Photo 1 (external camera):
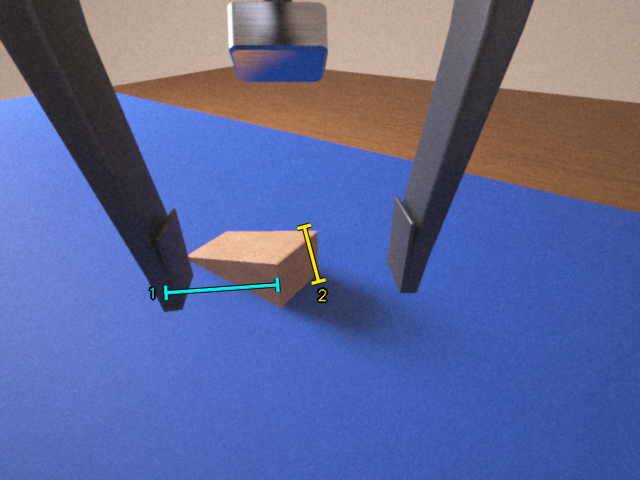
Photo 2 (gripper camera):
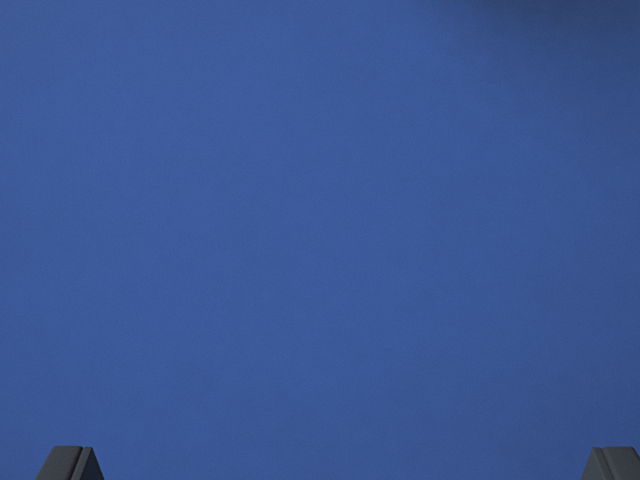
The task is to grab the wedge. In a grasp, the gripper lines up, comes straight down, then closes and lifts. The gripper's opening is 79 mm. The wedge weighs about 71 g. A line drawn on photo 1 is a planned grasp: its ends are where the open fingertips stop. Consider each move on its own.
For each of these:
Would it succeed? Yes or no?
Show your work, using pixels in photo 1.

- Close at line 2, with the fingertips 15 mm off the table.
Open fingertips: (304, 226) and (318, 281)
Way in: clear.
The fingers overlap it by 26 mm from their tips.
They meet a corner or a slope.
That's too steep for friction to hold.
Answer: No

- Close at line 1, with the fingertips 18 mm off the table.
Open fingertips: (165, 292) and (277, 284)
Way in: a finger hits the wedge at (275, 264).
Answer: No
